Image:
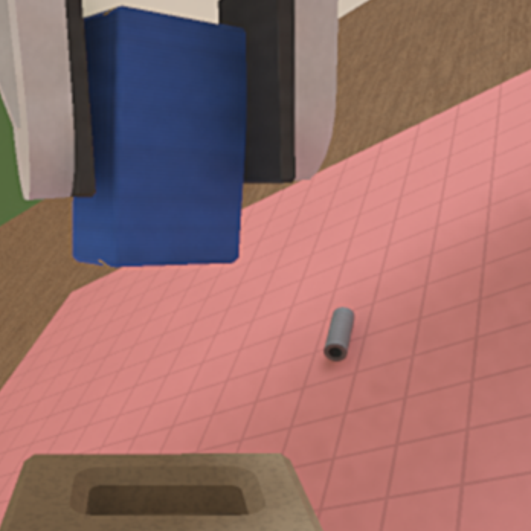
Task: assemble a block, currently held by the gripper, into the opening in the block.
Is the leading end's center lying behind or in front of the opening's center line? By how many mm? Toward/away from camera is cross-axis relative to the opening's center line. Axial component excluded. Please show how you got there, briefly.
Leading end at (156, 262), opening at (166, 489)
Gap along the axis ≈ 30.3 mm
Pushed straight in, it lands at (157, 486)
Its miss has a component of 2.8 px away from the viewer
Scale that way ≈ 3.14 px/mm
Offset = 2.8 / 3.14 = 0.9 mm
So: 0.9 mm behind
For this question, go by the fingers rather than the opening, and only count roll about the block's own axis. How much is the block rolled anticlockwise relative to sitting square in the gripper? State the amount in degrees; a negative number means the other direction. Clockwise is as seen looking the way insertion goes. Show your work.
Across its leading end, its midline runs from (95, 264) to (212, 260)
Square in the fingers, that would run from (84, 261) to (226, 263)
So it's rolled about 23° anticlockwise
So: 23
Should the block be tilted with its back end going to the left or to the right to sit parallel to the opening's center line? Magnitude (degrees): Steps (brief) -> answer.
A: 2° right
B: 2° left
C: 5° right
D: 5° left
Leading end at (156, 262)
20 mm back along its center line: (162, 95)
If it were straight, that would be at (156, 94)
The difference has a component of 6.2 px to the right
At about 8.41 px/mm, that's 6.2 / 8.41 = 0.7 mm
Its back end leans asin(0.7 / 20) = 2° that way, so its leading end points to the left
So: B
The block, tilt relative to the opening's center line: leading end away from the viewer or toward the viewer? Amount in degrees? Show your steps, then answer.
If it were straight, the block would be seen about 82° from end-on
It's seen about 85° from end-on
Its back end leans 85 - 82 = 3° away from the viewer, so its leading end points toward the viewer
So: 3° toward
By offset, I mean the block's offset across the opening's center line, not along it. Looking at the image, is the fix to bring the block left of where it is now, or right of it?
The fix is to bring it right.
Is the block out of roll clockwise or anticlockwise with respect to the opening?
Anticlockwise
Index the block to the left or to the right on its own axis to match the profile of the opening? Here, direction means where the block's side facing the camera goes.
Left
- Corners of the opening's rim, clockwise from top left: (89, 472), (240, 471), (251, 508), (83, 508)
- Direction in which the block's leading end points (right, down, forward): [-0.03, 0.98, 0.20]
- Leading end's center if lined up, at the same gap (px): (166, 263)
